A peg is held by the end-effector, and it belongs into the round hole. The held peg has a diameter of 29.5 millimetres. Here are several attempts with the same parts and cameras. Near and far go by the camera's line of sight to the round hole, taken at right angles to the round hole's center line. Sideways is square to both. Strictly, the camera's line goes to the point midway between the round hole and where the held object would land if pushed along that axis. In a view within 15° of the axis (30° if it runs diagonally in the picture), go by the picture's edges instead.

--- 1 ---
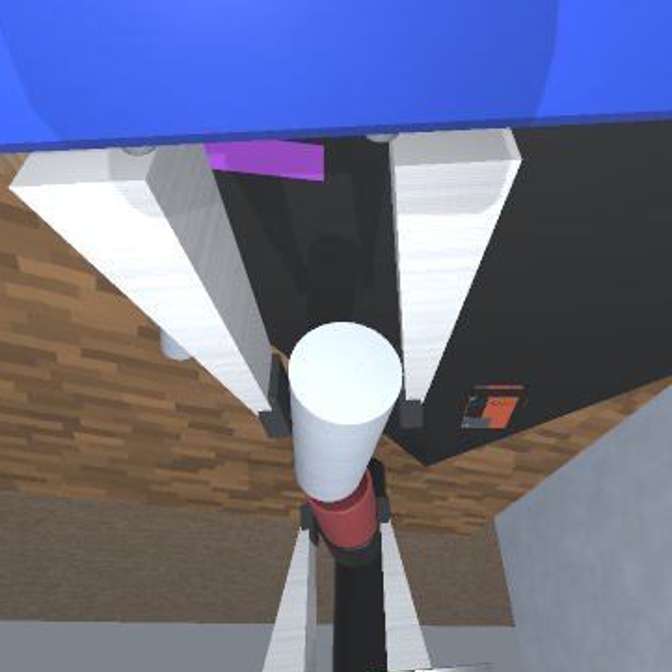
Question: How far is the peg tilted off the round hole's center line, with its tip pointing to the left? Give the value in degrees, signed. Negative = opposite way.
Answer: +7
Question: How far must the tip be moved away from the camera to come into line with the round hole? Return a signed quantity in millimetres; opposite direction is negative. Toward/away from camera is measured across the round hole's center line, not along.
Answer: +5.3
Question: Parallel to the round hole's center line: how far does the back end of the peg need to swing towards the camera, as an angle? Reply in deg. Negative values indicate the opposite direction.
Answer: -17
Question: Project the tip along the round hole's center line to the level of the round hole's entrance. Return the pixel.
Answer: (337, 492)

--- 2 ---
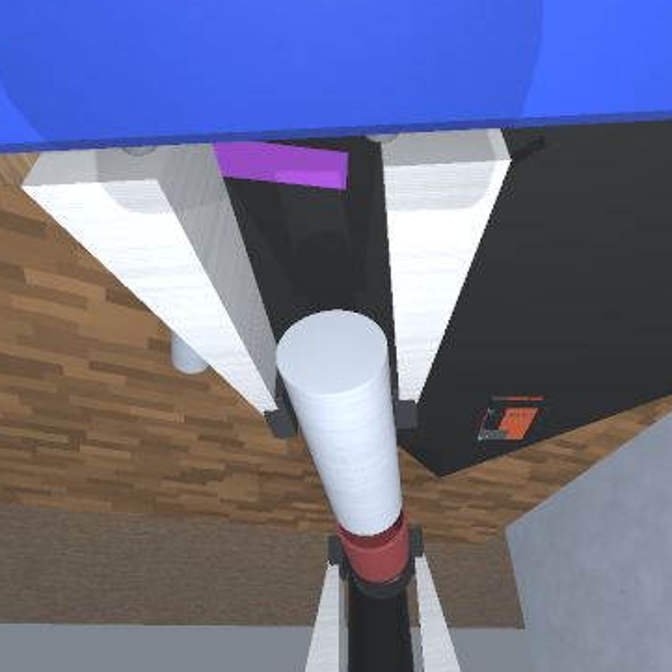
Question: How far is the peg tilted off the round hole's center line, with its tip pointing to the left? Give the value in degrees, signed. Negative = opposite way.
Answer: 0
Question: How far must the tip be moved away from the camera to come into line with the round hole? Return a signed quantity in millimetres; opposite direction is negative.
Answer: 0.0
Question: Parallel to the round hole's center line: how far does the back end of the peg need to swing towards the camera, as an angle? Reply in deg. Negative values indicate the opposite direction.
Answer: 0
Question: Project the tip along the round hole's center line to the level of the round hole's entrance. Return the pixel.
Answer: (370, 516)

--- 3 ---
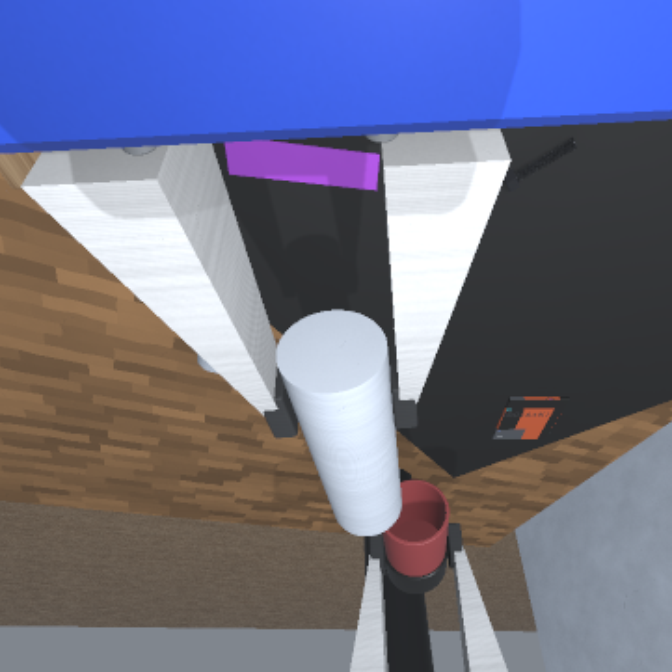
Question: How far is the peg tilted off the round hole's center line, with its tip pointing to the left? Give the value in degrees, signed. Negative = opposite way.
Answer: 0
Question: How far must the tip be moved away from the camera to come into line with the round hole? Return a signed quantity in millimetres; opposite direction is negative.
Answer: +1.0
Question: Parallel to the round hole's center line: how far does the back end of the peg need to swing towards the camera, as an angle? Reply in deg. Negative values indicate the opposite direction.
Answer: 0
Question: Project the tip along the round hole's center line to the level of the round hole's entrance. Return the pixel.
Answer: (371, 519)

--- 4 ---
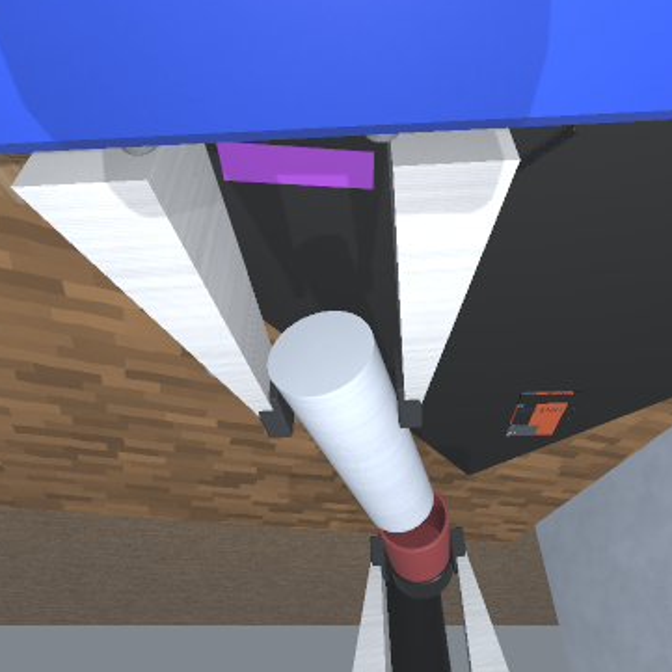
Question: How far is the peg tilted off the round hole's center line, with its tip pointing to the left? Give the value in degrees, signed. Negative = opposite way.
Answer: -7
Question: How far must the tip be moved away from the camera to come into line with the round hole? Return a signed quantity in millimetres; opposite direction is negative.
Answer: -2.4
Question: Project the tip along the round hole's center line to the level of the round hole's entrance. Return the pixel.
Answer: (403, 513)

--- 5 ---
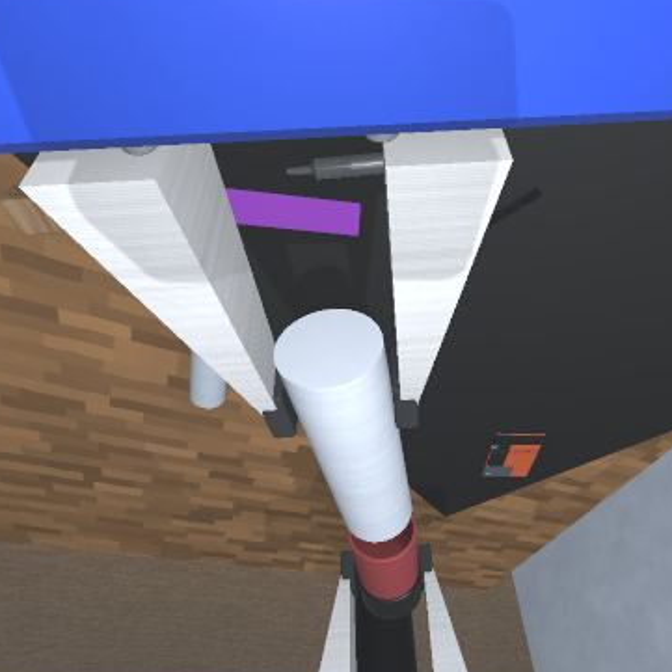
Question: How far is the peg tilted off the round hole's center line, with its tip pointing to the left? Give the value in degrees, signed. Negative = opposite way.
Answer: -3
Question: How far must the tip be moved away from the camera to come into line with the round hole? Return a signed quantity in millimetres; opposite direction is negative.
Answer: +4.8
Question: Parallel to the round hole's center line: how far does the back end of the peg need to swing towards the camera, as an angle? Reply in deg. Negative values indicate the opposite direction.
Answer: -3
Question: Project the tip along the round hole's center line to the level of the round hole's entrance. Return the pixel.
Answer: (382, 538)

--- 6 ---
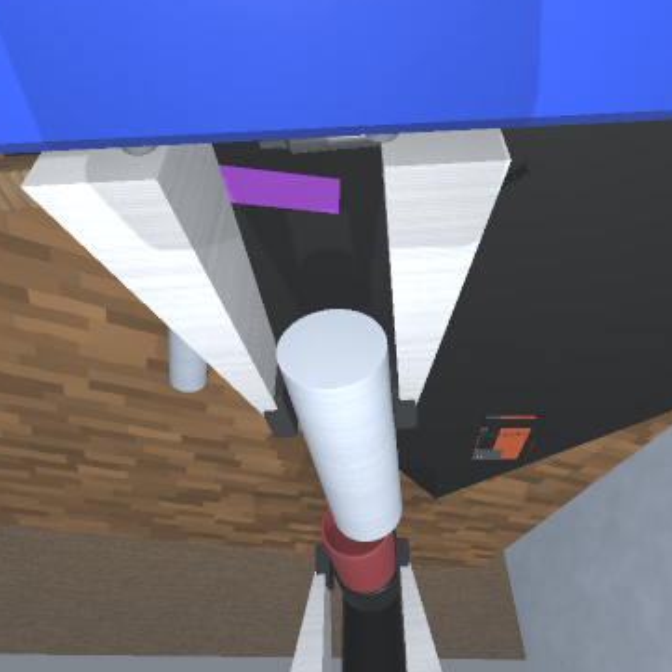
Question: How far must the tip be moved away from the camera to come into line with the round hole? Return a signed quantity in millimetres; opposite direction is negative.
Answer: +4.1
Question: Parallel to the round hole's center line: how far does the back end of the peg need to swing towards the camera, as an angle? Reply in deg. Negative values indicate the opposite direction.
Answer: -1
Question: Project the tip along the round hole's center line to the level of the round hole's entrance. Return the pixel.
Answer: (371, 528)

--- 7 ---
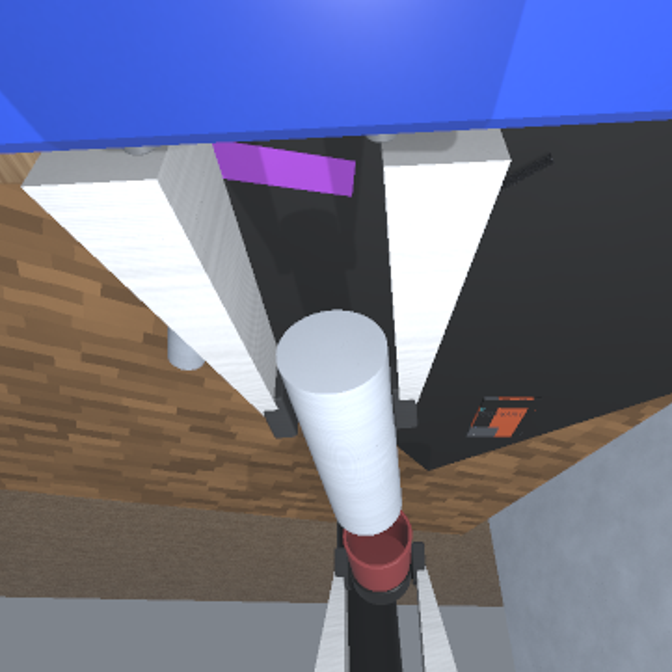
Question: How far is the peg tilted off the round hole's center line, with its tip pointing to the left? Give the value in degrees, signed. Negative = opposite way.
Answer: -2
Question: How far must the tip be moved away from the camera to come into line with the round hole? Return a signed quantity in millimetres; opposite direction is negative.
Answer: -5.1
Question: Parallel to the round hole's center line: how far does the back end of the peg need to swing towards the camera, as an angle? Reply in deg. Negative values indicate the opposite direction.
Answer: +3
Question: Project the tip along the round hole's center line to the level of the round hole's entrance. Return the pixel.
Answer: (370, 524)
